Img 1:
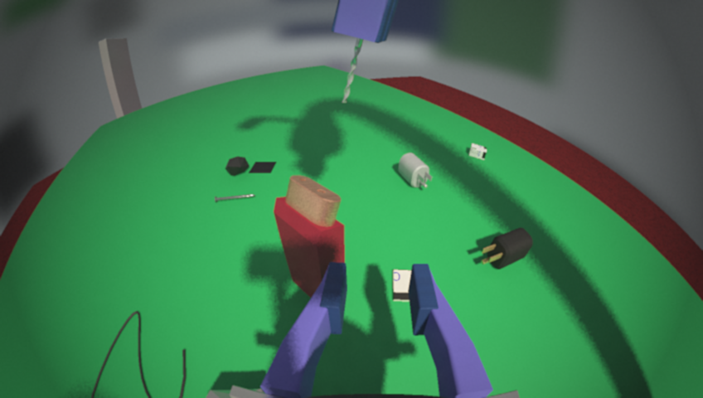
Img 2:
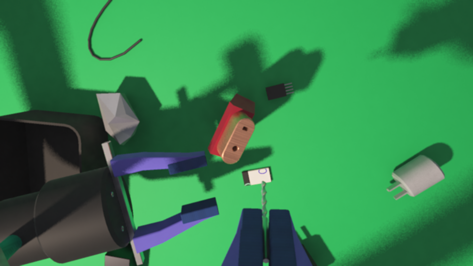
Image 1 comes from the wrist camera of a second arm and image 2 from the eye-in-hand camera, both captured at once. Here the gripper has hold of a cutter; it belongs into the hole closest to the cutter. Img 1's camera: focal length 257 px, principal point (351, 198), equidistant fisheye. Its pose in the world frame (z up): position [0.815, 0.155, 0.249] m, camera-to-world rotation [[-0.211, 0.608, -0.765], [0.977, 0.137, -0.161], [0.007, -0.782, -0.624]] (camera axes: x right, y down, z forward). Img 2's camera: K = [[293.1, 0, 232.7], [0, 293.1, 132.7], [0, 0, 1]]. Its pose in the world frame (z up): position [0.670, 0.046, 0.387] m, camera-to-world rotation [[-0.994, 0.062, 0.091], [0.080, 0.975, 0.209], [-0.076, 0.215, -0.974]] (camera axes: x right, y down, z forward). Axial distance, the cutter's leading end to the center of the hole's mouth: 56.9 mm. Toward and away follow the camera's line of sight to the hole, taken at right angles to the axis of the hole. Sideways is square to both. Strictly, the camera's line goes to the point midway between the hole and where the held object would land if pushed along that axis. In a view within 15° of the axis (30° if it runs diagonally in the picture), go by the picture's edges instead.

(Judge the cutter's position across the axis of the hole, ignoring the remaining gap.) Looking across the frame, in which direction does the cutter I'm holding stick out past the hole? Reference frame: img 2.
To the right.

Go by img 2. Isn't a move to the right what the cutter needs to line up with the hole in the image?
No

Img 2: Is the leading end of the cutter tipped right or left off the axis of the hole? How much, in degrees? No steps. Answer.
19.9° right
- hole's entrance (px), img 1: (321, 190)
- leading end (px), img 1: (344, 102)
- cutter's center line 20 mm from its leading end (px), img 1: (351, 71)
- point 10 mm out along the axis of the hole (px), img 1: (325, 176)
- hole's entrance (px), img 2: (235, 148)
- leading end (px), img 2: (263, 182)
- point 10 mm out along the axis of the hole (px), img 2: (239, 153)
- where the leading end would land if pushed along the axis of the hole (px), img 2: (237, 146)
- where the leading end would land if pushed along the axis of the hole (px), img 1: (319, 189)

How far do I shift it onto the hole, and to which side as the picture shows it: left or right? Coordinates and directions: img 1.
1.1 mm to the right
